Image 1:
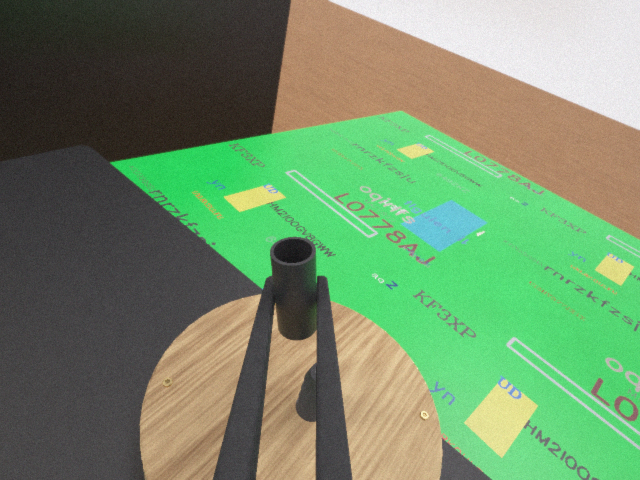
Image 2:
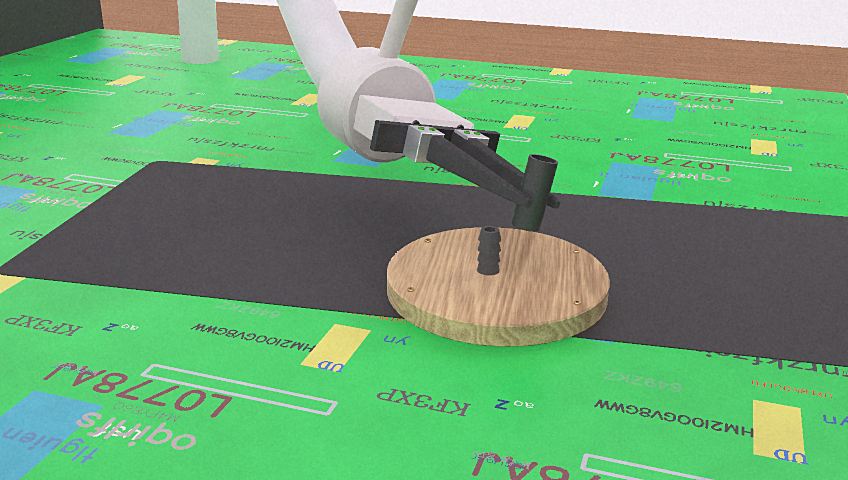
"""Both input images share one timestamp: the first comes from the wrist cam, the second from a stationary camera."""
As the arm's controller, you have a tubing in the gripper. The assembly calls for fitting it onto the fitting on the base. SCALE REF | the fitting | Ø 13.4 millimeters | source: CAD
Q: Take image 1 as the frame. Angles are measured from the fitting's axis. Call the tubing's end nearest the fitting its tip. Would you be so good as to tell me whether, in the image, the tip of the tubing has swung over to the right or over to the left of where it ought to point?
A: It has swung 12° over to the right.
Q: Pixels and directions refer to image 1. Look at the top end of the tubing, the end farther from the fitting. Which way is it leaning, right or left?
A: Left
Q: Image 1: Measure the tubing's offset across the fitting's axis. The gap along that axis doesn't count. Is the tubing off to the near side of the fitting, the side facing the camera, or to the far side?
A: far
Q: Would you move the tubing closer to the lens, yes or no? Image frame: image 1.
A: Yes
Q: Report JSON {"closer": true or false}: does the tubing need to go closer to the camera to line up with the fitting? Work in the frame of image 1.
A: {"closer": true}
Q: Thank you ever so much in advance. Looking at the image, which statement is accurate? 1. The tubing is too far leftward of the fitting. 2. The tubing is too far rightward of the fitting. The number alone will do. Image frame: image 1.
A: 1
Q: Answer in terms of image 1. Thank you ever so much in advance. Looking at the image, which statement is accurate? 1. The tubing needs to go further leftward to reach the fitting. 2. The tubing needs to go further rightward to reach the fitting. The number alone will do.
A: 2
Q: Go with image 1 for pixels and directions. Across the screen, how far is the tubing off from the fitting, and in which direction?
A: 15.7 mm to the left
